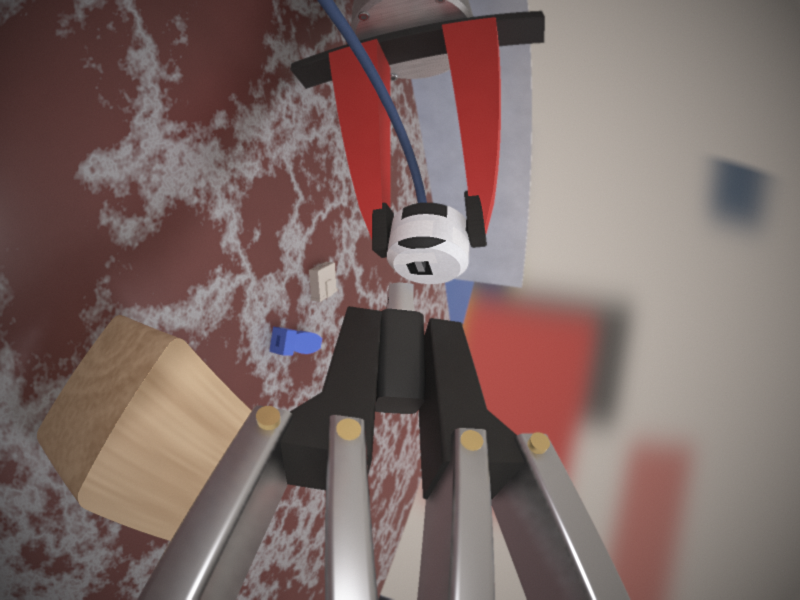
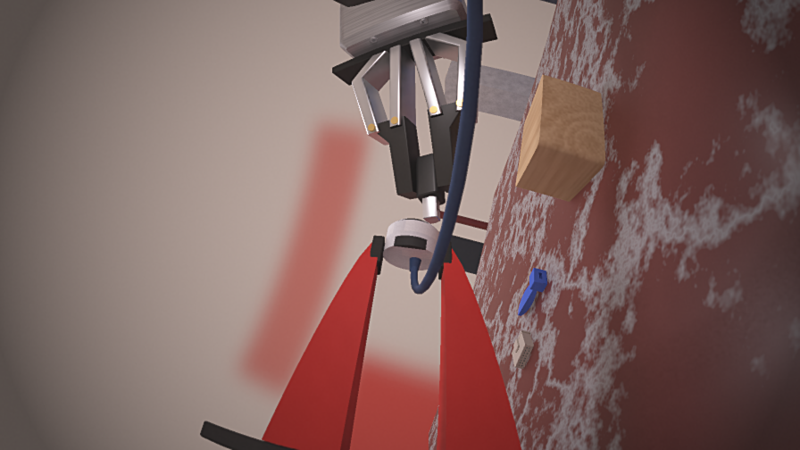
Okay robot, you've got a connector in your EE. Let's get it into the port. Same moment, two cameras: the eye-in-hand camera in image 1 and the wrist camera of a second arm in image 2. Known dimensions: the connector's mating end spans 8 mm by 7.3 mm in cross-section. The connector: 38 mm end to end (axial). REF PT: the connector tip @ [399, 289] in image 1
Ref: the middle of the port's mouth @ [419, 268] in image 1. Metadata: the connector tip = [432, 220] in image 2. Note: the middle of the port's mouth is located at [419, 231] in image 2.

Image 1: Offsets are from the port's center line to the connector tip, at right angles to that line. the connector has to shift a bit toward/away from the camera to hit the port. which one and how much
toward, 1.6 mm
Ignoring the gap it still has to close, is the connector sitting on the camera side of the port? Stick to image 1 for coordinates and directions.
No
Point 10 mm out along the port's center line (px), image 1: [416, 295]
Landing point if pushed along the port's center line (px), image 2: [430, 232]
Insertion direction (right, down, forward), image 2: [-0.15, 0.83, -0.53]
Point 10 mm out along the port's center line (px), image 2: [421, 215]
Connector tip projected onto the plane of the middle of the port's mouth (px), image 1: [402, 269]
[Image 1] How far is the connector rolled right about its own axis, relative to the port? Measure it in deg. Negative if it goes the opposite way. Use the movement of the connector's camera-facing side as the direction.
24
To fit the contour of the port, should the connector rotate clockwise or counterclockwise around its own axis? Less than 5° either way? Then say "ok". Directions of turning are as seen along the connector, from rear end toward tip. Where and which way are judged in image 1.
Counterclockwise
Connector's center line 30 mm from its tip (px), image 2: [430, 173]
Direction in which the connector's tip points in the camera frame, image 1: [0.01, -0.82, 0.57]
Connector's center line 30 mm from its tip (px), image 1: [398, 378]
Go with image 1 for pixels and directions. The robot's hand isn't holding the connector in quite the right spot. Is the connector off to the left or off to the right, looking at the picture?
It's off to the left.
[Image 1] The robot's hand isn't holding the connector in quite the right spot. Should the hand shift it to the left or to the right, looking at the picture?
It should shift it to the right.
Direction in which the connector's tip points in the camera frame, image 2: [-0.01, 0.90, -0.44]
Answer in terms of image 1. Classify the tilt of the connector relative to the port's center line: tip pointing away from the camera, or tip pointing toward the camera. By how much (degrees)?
Away, 9°
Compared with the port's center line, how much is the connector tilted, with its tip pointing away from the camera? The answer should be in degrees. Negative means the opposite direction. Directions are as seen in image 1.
9
